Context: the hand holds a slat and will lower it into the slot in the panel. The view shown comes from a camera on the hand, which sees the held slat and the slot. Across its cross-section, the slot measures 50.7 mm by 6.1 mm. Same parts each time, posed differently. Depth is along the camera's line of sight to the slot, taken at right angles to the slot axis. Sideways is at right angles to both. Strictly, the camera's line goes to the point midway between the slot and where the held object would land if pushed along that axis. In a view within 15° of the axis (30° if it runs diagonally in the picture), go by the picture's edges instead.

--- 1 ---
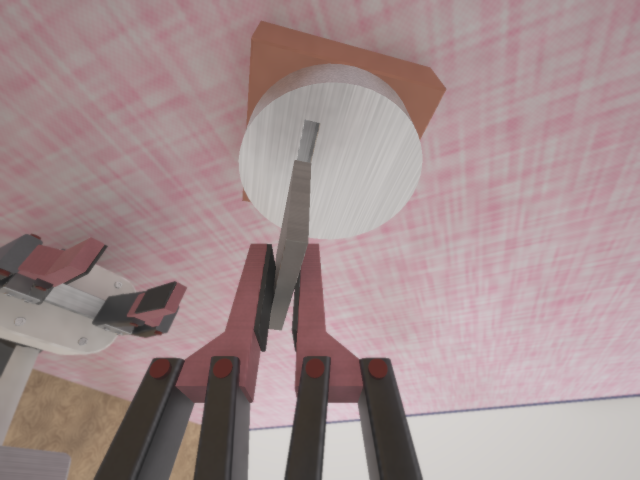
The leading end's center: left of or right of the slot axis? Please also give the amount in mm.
2.7 mm left
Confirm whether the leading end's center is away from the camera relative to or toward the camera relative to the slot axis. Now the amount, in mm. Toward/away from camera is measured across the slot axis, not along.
0.2 mm toward
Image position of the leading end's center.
(291, 214)

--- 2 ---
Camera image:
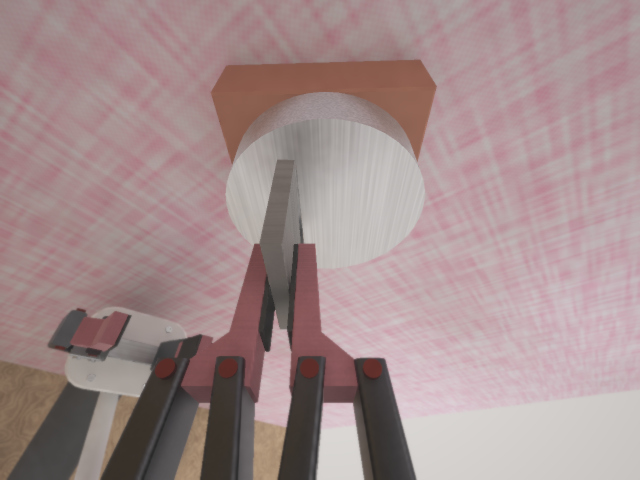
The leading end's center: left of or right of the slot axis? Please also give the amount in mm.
0.9 mm left
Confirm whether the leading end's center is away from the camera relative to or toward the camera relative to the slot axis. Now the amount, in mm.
9.1 mm toward
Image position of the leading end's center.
(291, 213)

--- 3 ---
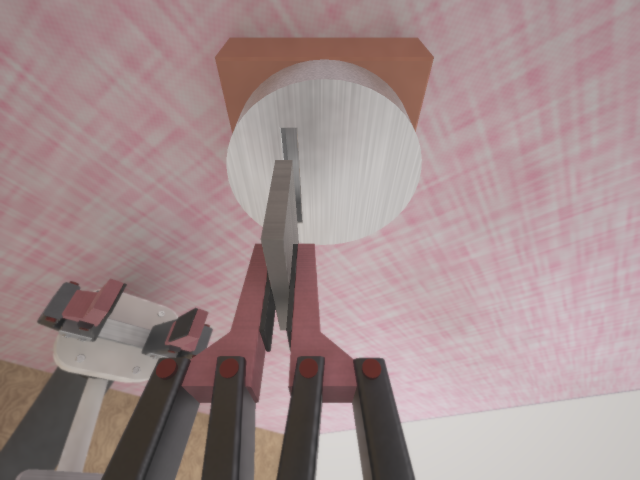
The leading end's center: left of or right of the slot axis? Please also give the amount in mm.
0.0 mm
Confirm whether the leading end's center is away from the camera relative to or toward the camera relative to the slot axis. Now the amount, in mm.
0.0 mm
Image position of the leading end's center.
(289, 214)

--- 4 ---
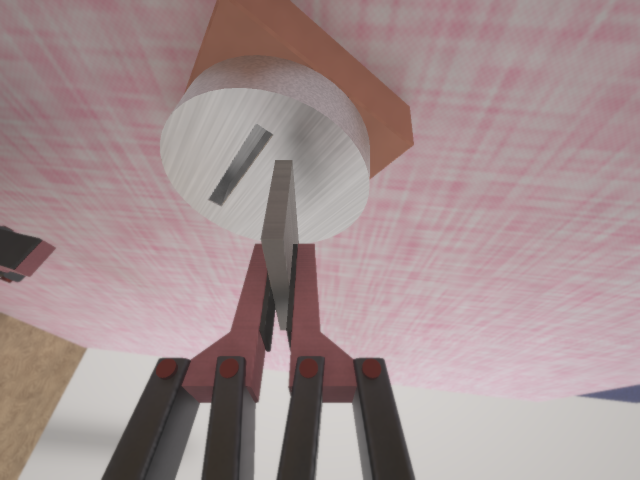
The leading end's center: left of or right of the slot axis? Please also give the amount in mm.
24.8 mm right
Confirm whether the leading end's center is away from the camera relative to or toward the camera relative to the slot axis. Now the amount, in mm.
1.0 mm away
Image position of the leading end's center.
(289, 214)

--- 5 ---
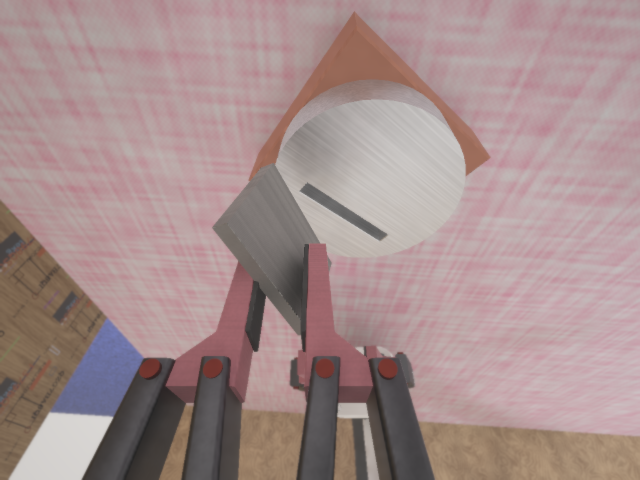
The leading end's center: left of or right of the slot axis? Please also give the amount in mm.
20.3 mm left
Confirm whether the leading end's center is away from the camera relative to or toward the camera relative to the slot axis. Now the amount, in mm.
13.5 mm toward
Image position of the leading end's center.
(299, 219)

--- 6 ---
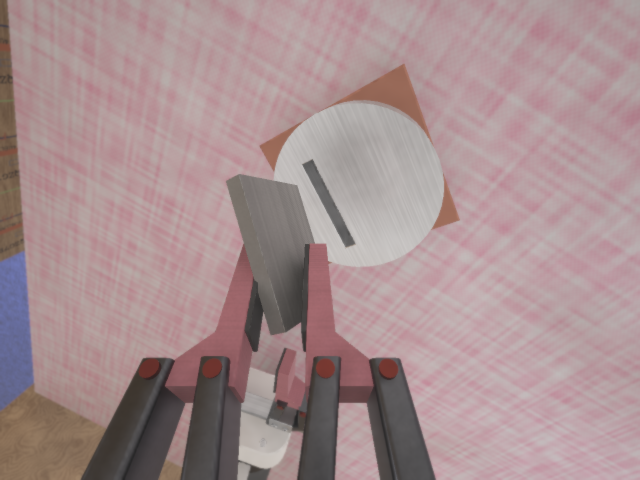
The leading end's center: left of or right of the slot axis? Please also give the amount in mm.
0.5 mm left
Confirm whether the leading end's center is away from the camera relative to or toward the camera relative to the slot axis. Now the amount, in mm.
2.7 mm away
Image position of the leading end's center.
(309, 244)

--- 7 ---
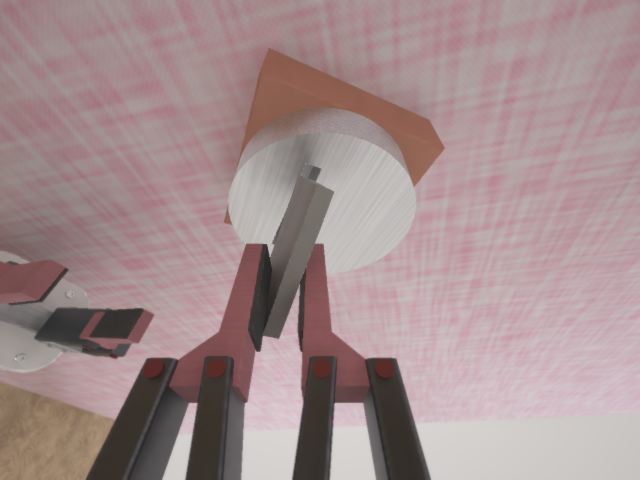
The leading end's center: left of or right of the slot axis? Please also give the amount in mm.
2.5 mm left
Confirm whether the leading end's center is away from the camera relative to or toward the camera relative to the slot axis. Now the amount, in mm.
0.7 mm away
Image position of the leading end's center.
(285, 234)

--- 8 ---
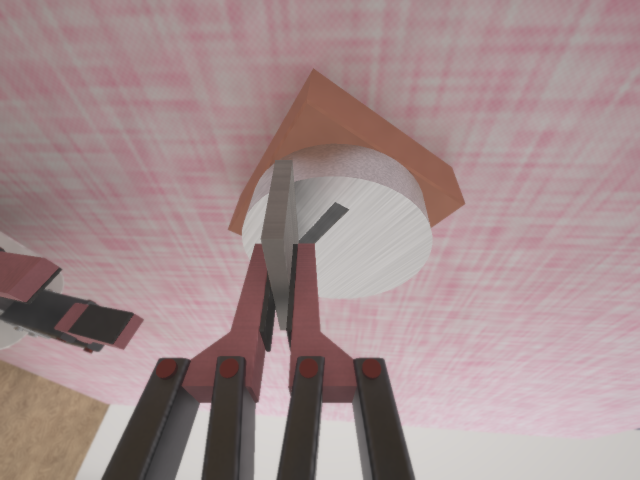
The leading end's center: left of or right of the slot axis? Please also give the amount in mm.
9.5 mm left
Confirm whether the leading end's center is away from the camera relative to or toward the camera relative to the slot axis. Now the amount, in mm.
15.3 mm toward
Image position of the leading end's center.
(289, 214)
